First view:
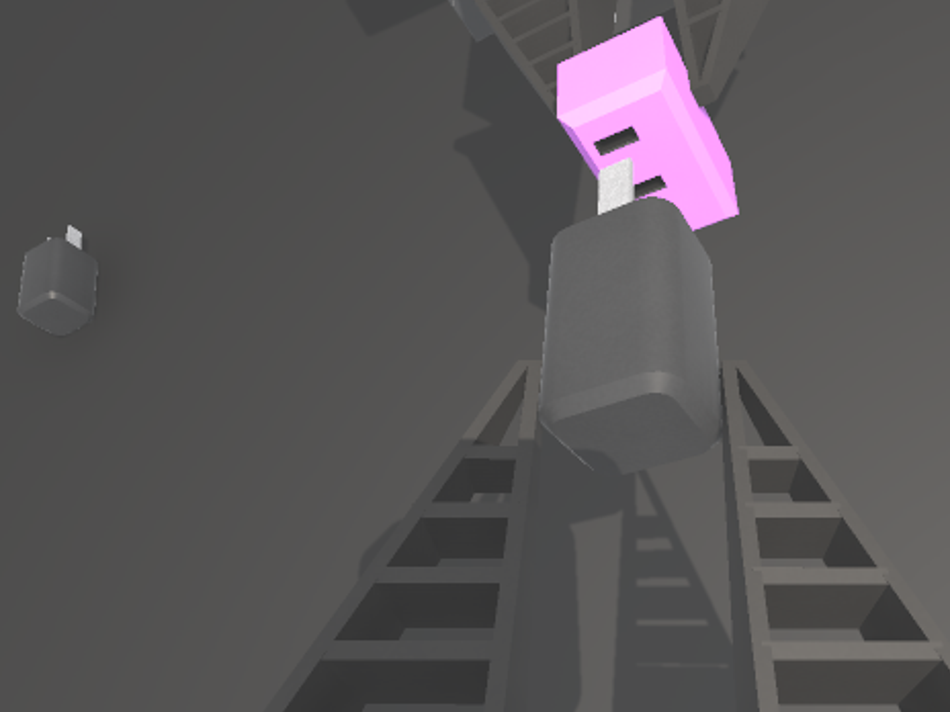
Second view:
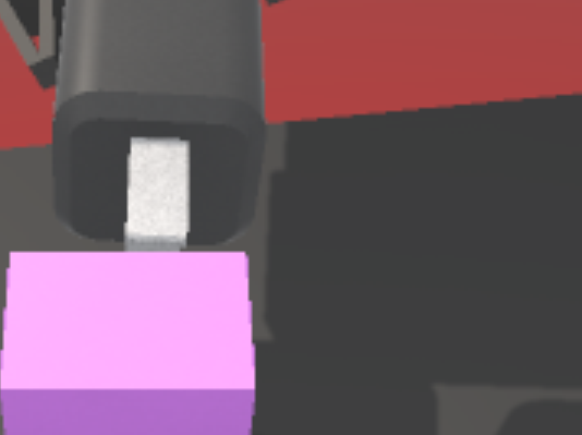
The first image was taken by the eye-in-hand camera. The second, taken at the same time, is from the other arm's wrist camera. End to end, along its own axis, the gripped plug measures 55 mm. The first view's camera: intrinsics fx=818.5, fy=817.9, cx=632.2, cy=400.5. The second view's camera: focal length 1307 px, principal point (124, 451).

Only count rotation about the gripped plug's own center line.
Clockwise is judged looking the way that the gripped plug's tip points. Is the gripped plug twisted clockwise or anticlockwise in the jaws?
anticlockwise
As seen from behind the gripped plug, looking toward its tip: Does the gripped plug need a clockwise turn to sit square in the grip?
yes
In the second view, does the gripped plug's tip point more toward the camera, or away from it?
toward
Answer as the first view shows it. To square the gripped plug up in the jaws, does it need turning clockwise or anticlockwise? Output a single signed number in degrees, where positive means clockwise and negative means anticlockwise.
27
